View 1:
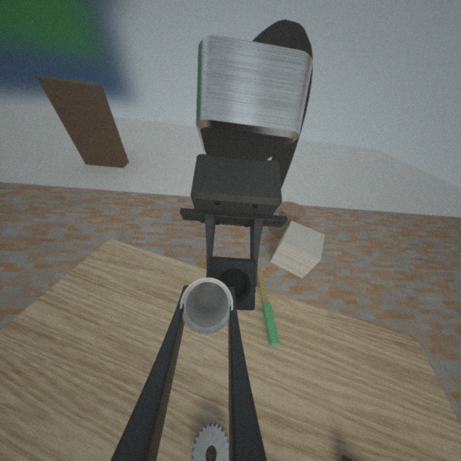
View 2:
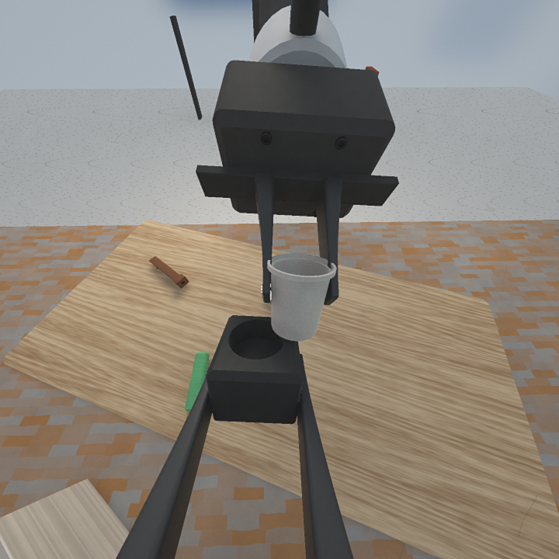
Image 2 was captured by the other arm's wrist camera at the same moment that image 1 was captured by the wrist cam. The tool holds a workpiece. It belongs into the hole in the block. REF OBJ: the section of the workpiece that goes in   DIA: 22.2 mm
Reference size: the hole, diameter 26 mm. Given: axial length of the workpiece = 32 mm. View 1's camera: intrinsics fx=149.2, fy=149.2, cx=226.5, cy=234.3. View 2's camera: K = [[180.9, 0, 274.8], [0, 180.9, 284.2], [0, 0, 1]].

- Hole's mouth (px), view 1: x=234, y=285
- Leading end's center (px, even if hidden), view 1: x=210, y=293
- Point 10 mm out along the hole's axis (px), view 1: x=235, y=287
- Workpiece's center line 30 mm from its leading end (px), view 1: x=207, y=304
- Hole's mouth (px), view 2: x=257, y=336
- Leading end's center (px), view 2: x=294, y=324
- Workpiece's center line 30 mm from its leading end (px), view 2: x=300, y=267
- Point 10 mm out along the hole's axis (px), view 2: x=257, y=319
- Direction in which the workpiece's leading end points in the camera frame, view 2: [-0.05, 0.89, 0.44]
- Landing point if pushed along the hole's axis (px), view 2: x=293, y=329
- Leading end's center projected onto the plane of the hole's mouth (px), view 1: x=210, y=292

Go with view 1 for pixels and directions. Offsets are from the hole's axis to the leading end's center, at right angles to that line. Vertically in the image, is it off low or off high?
Low

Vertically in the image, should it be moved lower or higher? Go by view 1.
Higher
